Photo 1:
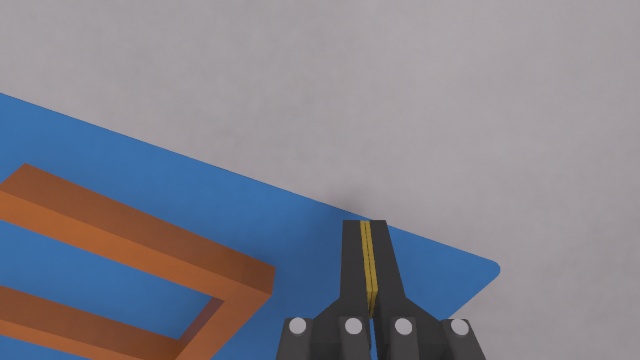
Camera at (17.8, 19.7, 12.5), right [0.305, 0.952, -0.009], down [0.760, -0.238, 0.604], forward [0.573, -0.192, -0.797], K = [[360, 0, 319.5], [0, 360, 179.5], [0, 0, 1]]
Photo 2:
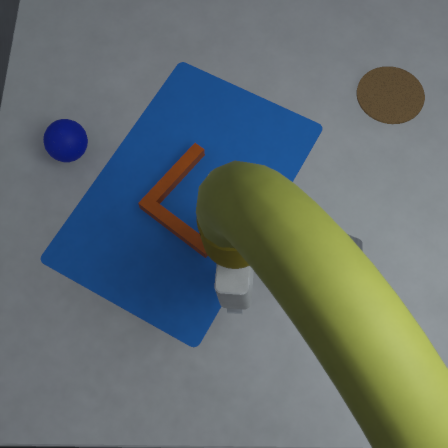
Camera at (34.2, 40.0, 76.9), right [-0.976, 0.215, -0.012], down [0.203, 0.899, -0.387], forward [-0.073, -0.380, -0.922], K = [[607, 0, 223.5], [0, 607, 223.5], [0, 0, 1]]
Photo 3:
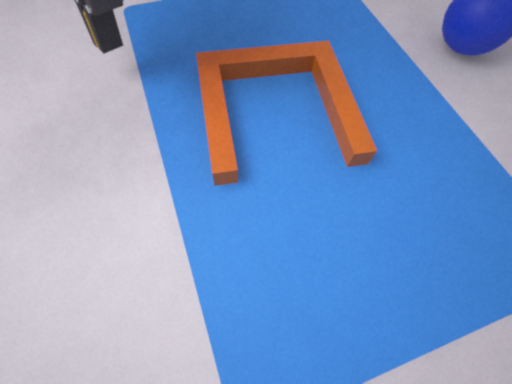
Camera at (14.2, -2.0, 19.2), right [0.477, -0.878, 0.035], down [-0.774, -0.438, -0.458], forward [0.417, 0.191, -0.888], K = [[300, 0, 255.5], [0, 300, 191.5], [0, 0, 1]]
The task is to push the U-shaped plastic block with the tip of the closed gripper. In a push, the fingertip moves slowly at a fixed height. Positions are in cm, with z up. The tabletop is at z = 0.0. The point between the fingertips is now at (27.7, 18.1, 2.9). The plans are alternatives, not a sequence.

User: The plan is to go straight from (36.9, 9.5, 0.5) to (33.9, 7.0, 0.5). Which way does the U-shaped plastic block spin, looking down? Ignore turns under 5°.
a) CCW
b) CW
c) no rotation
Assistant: c

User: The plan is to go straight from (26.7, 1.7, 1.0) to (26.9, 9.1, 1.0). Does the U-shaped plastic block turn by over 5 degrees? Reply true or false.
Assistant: true

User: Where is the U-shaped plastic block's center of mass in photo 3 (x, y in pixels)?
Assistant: (274, 93)

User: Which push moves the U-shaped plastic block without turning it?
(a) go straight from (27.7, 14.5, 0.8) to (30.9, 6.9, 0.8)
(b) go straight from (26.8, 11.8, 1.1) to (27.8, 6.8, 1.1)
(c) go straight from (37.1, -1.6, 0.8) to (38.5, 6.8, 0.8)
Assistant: (a)

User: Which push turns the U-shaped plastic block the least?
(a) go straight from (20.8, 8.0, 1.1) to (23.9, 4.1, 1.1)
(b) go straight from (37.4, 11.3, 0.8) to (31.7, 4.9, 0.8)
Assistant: (b)

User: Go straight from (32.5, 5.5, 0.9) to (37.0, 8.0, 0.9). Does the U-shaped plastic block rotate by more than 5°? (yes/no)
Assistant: no

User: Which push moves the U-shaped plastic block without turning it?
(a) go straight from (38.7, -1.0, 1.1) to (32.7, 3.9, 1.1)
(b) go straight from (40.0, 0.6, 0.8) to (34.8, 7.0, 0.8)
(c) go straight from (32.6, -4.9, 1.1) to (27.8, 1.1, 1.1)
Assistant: (a)

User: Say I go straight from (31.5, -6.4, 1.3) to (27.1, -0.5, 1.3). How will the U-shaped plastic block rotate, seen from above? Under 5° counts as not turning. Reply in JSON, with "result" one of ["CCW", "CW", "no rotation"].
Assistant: {"result": "CW"}

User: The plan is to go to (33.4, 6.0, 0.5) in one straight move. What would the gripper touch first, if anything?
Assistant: The U-shaped plastic block

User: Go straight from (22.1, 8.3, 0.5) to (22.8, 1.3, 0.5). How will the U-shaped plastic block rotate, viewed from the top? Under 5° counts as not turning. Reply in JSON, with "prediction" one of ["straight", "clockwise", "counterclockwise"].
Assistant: {"prediction": "counterclockwise"}
